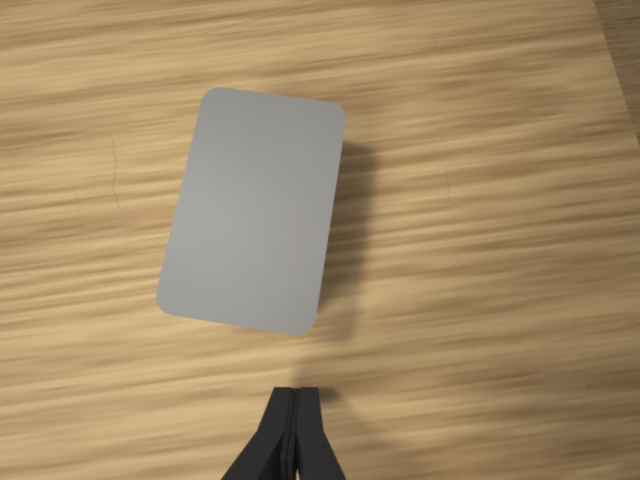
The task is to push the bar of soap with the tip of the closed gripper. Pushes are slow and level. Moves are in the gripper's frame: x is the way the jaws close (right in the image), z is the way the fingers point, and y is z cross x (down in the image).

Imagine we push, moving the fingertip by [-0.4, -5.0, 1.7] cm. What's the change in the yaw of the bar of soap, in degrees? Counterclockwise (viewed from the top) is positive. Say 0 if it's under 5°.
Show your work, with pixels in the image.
The push goes from [296, 404] to [288, 263].
In the image, it goes mostly up.
The center of mass is at [262, 211]. Projected to the push's height, it's at [265, 214].
The push's line passes right of the center of mass.
Pushing up, right of the center of mass, turns it counterclockwise.
Answer: 9
